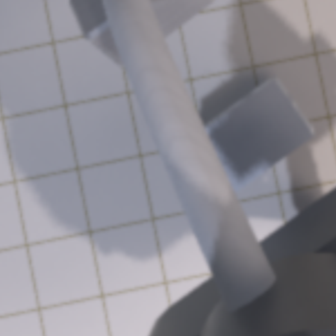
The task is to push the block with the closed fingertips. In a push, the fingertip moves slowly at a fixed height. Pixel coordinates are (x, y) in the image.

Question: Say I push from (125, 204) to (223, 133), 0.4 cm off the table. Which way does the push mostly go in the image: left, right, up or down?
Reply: right

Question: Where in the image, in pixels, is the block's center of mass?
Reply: (253, 133)

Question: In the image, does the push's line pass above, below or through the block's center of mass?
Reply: Above it

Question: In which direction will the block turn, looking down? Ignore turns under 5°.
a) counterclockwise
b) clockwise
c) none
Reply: b
